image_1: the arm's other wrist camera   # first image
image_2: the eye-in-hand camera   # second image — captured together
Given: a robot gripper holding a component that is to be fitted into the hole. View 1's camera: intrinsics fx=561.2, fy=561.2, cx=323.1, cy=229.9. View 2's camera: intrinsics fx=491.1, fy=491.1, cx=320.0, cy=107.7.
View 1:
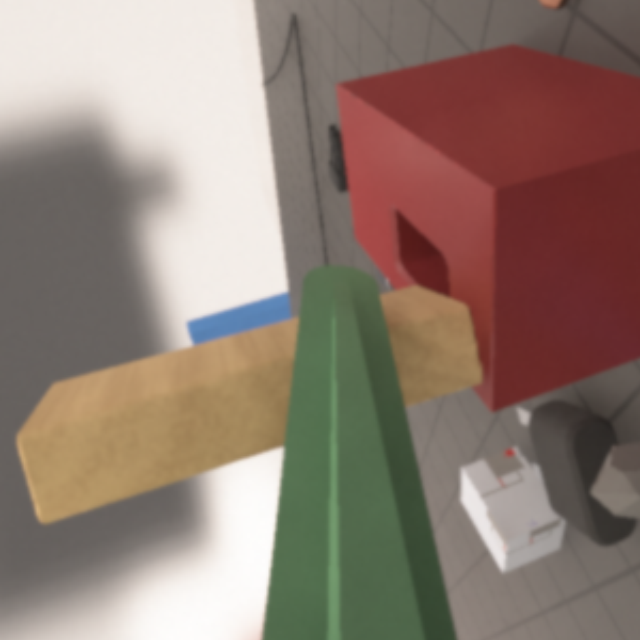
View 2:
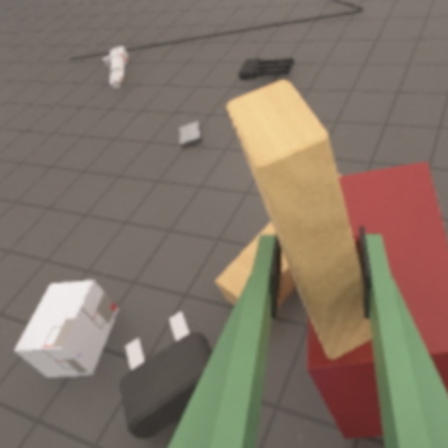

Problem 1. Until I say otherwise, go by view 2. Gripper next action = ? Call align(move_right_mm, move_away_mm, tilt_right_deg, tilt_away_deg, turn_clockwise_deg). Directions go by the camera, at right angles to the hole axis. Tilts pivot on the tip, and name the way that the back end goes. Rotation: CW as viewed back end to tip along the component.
align(12.4, 12.5, -2, 1, 23)

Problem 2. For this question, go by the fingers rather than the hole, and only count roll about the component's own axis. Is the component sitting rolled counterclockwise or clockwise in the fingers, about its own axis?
Counterclockwise
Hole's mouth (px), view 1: (417,263)
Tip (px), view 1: (447,329)
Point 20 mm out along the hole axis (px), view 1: (340,287)
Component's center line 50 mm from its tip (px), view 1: (229,393)
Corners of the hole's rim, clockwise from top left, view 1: (390,206), (446,261), (448,328), (395,265)
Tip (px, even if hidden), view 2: (336,312)
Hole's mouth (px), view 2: (358,271)
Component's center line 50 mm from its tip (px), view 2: (305,216)
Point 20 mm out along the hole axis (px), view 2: (347,236)
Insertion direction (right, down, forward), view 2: [0.23, 0.78, 0.59]
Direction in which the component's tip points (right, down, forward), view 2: [0.19, 0.78, 0.59]
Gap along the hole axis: 0.06 cm
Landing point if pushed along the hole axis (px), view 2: (336,313)
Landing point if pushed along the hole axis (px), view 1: (449,328)

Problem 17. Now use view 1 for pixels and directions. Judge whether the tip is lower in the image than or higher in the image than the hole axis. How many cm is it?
Lower, 1.65 cm
